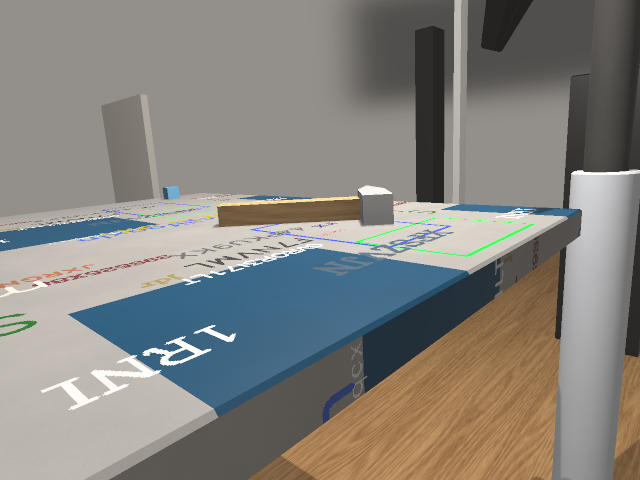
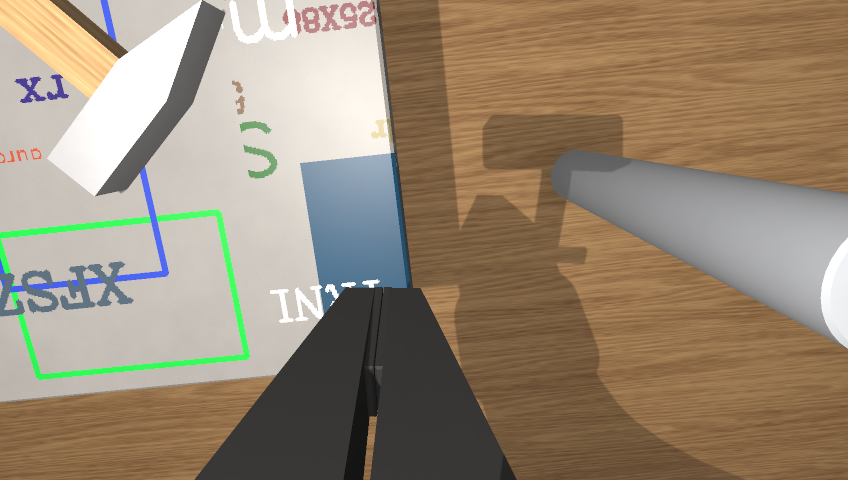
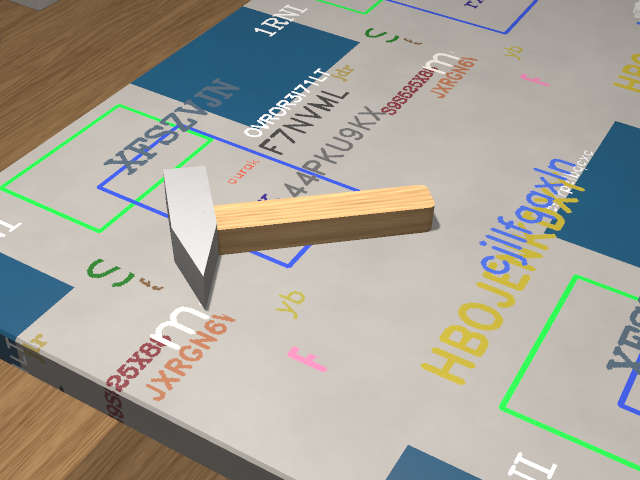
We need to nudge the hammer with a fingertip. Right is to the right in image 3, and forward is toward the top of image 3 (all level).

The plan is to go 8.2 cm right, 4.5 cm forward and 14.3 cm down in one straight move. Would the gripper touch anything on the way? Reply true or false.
false
